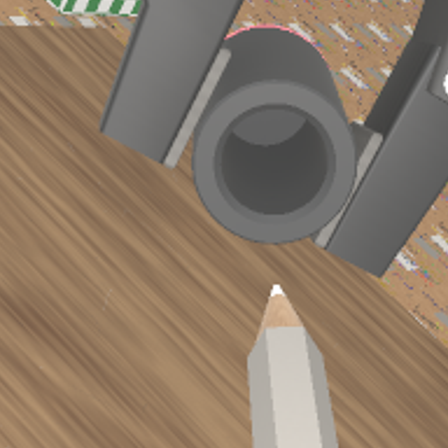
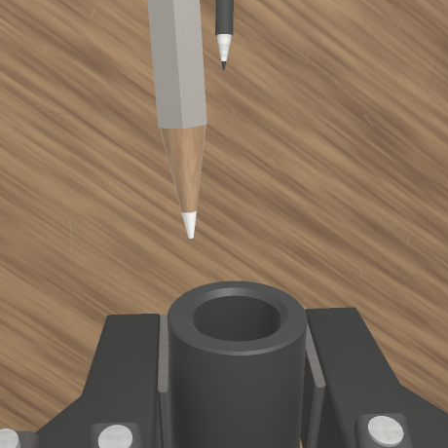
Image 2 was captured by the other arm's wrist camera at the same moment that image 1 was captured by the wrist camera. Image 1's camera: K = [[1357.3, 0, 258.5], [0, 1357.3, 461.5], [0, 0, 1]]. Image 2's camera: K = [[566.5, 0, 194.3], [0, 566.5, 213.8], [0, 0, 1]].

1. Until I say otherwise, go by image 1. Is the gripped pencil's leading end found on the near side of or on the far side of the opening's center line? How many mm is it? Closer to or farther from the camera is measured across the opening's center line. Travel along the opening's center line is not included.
far side, 14.5 mm

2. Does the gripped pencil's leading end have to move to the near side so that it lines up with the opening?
yes

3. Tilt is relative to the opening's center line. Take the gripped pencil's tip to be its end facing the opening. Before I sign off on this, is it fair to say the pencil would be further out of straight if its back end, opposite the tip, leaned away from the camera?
Yes

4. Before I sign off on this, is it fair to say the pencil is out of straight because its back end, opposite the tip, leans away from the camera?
Yes

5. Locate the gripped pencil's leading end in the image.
(276, 287)

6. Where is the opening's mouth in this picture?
(274, 165)

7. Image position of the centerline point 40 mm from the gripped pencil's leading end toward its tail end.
(294, 439)

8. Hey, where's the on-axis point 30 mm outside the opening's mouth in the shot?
(285, 234)

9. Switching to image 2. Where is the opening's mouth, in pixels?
(236, 312)

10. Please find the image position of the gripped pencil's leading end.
(190, 237)

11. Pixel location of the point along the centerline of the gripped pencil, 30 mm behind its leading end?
(178, 63)

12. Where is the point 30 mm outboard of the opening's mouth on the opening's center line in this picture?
(237, 129)

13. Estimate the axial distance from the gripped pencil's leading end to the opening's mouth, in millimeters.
7.9 mm

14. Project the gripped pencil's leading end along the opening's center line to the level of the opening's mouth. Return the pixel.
(191, 277)

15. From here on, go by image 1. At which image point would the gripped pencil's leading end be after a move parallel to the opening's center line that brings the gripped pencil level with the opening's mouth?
(274, 268)
